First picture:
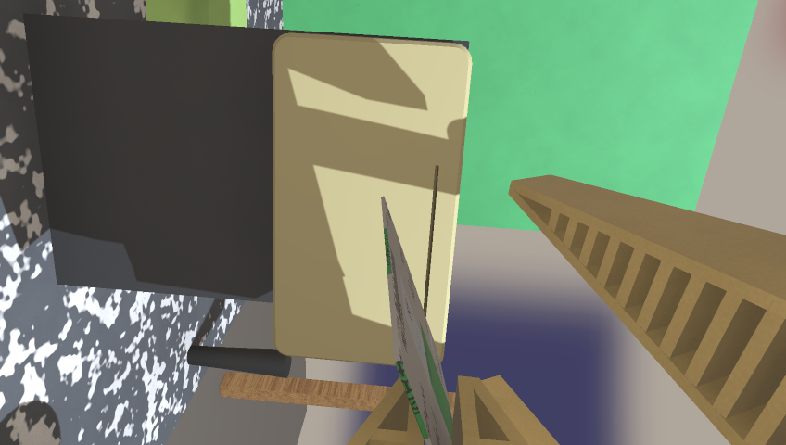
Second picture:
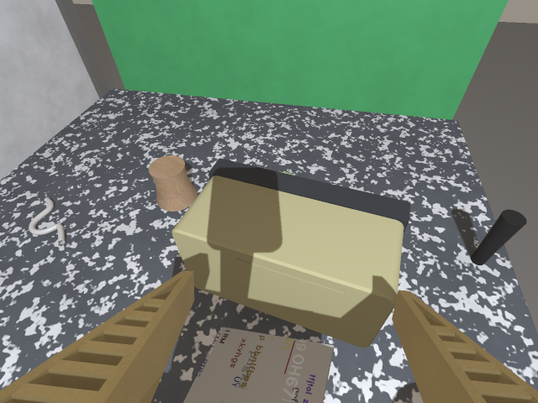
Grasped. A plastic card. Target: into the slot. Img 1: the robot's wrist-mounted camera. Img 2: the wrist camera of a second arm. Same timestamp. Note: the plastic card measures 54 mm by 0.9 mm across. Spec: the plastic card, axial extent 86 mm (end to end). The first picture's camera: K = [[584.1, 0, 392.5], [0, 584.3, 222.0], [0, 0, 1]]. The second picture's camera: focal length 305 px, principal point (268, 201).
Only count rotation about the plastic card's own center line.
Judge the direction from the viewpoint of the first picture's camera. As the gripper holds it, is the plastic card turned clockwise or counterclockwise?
counterclockwise
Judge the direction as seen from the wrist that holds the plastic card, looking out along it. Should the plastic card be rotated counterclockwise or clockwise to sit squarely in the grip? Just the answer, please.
clockwise
